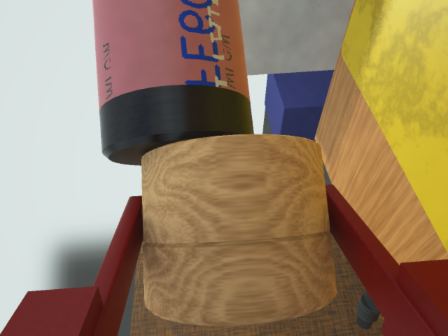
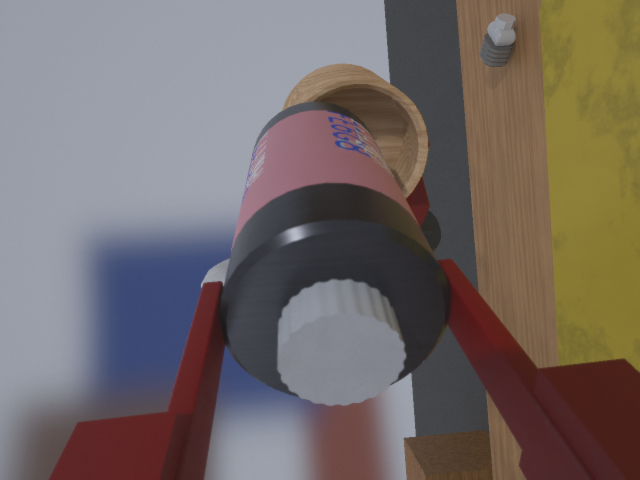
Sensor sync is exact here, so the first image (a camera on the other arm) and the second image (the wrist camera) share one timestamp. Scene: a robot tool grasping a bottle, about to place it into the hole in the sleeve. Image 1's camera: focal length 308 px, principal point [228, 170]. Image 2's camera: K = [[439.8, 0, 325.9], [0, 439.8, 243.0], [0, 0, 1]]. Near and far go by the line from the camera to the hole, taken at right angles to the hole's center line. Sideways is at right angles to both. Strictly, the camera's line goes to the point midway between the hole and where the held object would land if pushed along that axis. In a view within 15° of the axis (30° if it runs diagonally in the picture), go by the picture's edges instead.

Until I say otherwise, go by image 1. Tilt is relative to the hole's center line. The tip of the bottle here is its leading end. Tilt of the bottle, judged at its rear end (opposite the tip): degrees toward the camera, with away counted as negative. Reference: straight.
2°

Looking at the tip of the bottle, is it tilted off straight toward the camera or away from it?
Away

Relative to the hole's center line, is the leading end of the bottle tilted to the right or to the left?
Right

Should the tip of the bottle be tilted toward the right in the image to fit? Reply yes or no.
no

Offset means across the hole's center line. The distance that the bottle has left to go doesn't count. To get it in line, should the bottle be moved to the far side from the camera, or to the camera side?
To the far side from the camera, 1.6 mm.

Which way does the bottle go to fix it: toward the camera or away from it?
Away from the camera, 1.6 mm.

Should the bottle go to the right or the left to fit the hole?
It should go to the right.

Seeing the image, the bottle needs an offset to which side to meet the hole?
The right
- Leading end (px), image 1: [181, 154]
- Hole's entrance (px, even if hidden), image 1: [231, 157]
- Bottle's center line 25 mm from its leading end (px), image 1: [176, 93]
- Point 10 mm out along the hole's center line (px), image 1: [229, 133]
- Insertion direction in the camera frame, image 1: [0.06, 0.99, -0.15]
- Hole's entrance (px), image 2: [356, 156]
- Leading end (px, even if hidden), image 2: [315, 164]
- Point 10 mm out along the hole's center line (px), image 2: [360, 163]
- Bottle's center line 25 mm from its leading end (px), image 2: [318, 186]
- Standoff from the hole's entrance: 1.7 mm
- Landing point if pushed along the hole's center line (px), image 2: [315, 163]
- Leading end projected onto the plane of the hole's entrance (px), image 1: [182, 159]

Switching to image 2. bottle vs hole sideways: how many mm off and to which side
18.9 mm, left

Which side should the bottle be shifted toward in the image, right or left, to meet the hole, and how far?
Right, 18.9 mm
